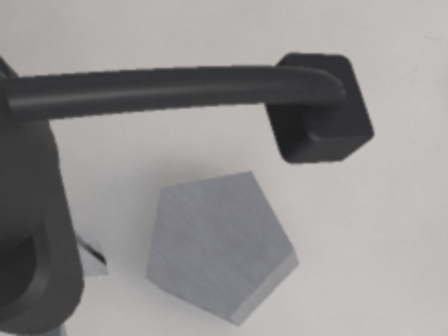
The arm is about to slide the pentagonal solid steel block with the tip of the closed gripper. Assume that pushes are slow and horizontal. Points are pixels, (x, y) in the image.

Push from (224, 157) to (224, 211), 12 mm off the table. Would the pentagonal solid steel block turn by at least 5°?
No
